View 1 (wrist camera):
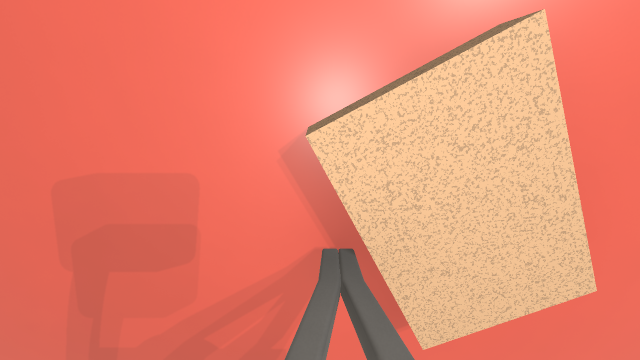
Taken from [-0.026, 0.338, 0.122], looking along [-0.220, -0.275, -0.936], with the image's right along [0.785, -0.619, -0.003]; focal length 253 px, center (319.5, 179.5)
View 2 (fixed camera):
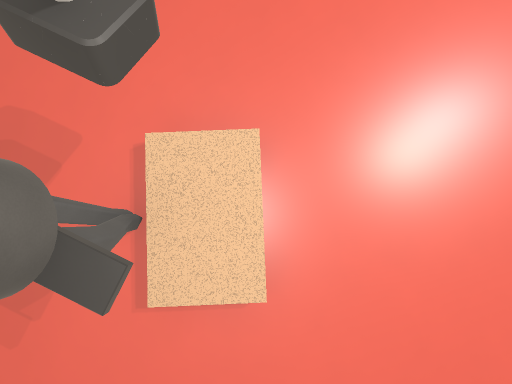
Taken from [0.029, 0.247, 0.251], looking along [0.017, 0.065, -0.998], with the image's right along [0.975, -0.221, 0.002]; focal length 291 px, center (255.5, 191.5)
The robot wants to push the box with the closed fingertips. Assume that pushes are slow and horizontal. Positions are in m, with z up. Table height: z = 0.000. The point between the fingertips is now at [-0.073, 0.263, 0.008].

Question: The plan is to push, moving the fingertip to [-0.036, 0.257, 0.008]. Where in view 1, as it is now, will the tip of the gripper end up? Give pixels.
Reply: [403, 228]

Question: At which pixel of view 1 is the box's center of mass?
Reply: [455, 210]

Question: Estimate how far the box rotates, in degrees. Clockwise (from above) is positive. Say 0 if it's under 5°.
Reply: 0
